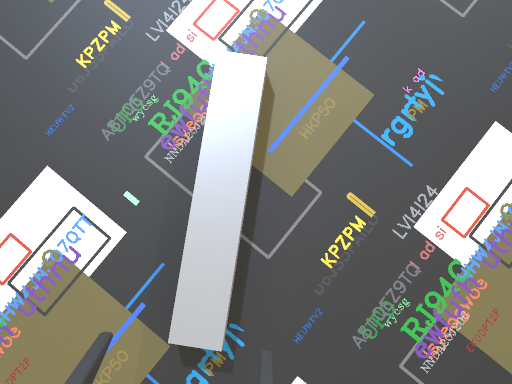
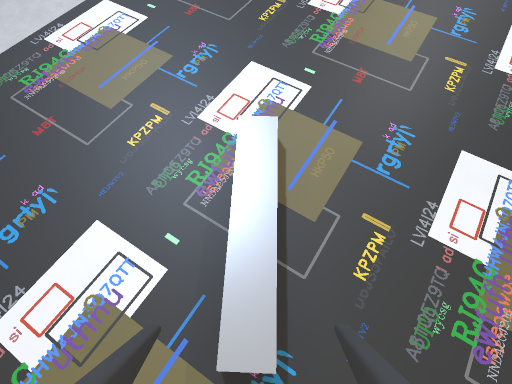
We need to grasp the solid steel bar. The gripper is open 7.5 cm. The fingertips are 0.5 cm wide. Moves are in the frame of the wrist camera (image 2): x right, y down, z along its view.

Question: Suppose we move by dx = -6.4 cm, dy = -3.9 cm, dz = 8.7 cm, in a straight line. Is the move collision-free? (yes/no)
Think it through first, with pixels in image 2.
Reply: Path of the gripper's tip: (247, 328) to (160, 220)
Height above the table: 8.9 cm to 3.3 cm
Nothing is in the way.
Answer: yes

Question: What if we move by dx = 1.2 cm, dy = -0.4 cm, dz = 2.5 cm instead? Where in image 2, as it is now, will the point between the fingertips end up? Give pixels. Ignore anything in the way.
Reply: (272, 300)

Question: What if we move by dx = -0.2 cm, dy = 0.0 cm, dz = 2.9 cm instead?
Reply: (244, 304)

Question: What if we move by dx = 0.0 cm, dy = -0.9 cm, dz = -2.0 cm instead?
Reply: (246, 327)

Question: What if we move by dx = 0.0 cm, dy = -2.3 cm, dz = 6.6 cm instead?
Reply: (250, 248)

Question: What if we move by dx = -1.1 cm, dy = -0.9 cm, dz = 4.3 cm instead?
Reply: (230, 279)

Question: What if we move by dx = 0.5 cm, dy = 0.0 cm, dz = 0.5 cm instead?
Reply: (259, 323)

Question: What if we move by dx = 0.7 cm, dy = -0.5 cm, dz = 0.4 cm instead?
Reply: (264, 312)
